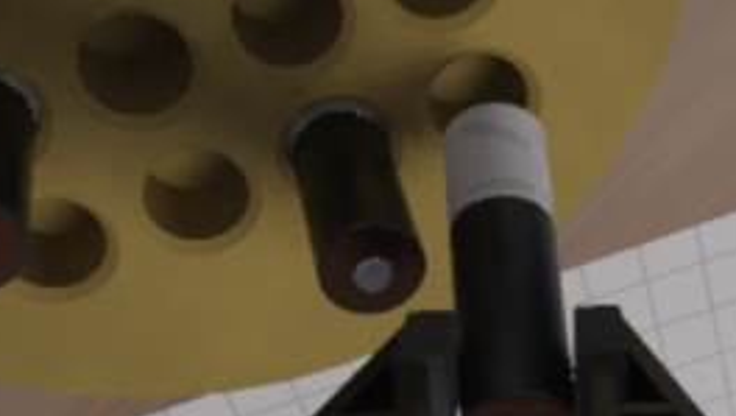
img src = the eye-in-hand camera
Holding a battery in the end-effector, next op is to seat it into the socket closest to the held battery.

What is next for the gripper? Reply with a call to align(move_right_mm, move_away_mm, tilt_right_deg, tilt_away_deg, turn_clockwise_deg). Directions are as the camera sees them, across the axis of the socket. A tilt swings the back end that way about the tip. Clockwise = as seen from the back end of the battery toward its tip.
align(0.3, 1.2, 13, -12, 0)

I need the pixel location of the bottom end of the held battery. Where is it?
(493, 139)

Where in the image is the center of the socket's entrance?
(480, 106)

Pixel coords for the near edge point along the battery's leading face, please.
(475, 104)

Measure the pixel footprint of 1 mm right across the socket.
6.7

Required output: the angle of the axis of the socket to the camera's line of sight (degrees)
29

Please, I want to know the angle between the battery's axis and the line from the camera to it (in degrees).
44

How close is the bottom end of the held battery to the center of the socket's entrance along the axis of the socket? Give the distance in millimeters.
12.4 mm

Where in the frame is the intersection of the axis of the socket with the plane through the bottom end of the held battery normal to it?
(498, 145)

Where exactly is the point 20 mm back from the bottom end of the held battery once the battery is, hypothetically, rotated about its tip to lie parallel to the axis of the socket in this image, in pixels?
(526, 210)

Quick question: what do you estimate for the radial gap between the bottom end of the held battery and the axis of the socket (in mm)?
1.2
